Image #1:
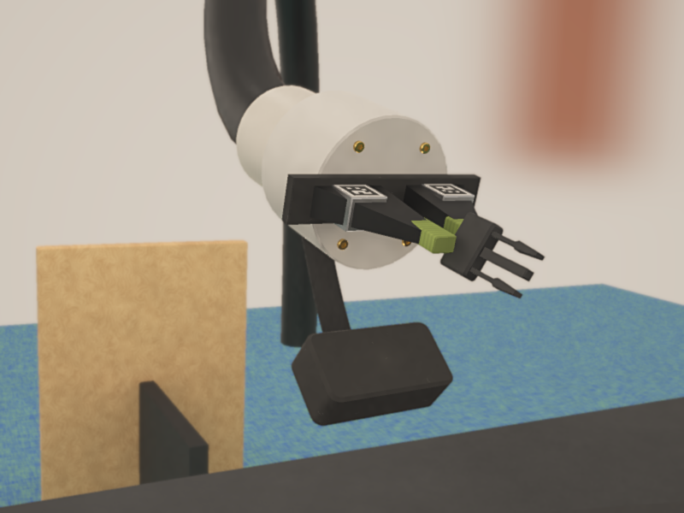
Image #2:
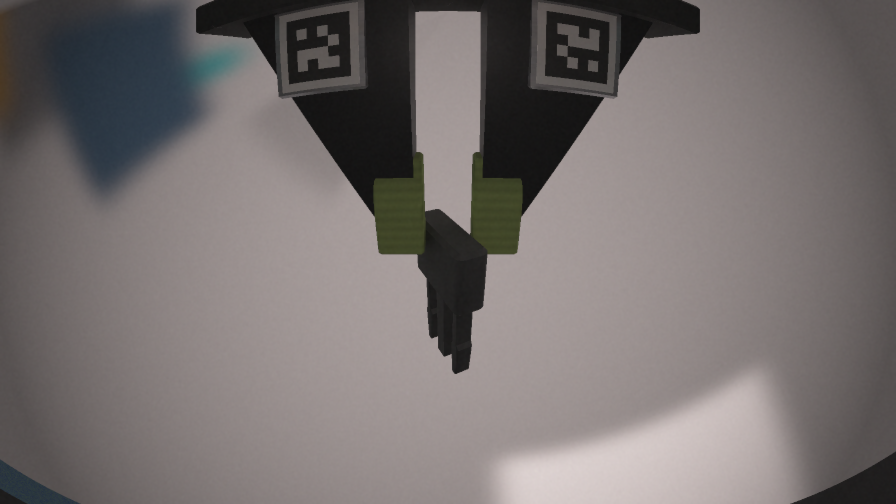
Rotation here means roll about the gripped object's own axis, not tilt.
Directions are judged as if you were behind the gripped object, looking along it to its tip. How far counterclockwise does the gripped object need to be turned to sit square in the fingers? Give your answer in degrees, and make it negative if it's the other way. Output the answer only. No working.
-27
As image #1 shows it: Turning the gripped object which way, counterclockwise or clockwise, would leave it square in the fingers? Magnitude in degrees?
27 degrees counterclockwise
